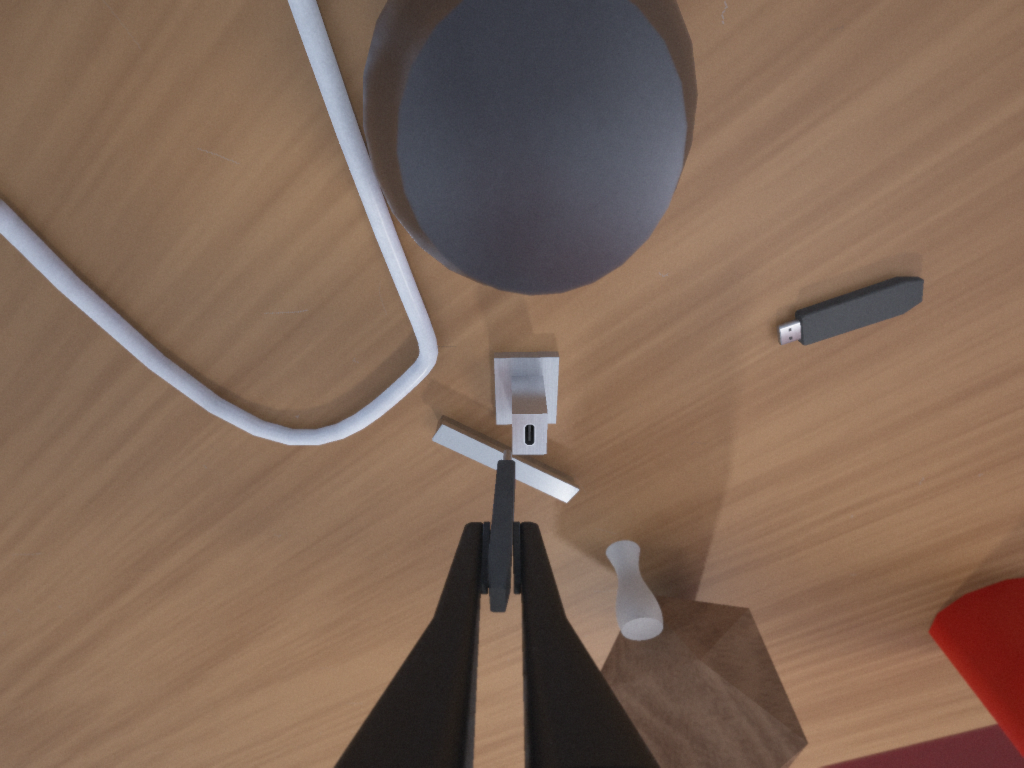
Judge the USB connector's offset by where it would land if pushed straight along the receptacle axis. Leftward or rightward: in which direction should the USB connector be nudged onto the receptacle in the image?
Rightward
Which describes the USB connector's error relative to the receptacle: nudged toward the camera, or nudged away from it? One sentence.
It's nudged toward the camera.
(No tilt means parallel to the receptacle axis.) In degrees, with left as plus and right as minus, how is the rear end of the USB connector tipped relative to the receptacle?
+3°
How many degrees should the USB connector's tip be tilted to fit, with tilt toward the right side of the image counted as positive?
-3°
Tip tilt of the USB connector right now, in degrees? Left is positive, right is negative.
-3°
